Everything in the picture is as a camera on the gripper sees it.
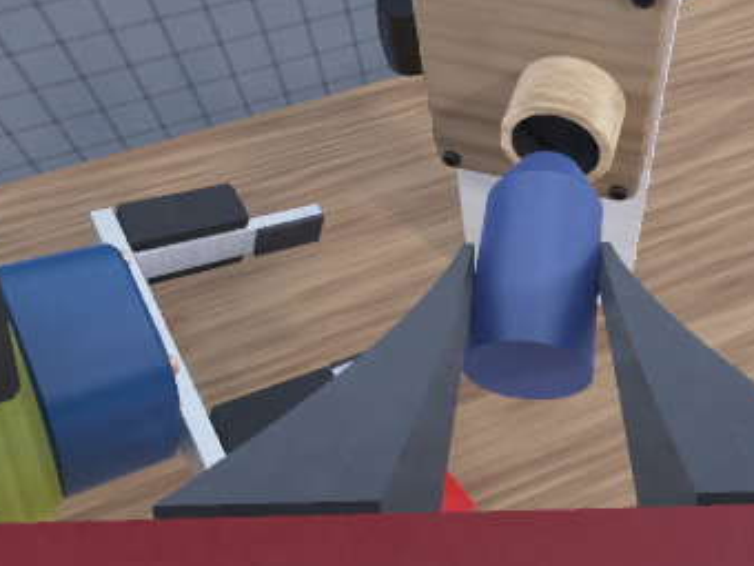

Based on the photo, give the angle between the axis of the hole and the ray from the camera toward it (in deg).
50 deg
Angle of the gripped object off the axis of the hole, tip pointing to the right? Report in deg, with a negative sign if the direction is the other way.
-9
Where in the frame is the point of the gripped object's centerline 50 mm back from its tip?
(528, 360)
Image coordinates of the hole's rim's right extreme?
(598, 162)
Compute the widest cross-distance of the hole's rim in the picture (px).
92 px
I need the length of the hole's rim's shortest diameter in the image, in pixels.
60 px
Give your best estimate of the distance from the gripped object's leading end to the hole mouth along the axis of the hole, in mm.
10 mm
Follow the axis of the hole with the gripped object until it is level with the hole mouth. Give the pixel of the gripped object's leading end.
(558, 142)
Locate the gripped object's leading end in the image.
(548, 172)
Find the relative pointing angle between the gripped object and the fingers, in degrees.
39 deg
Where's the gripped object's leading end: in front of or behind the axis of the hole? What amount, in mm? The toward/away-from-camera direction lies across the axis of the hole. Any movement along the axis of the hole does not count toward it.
in front, 2 mm
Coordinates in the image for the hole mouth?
(555, 147)
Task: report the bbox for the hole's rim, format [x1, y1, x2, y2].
[511, 114, 600, 178]
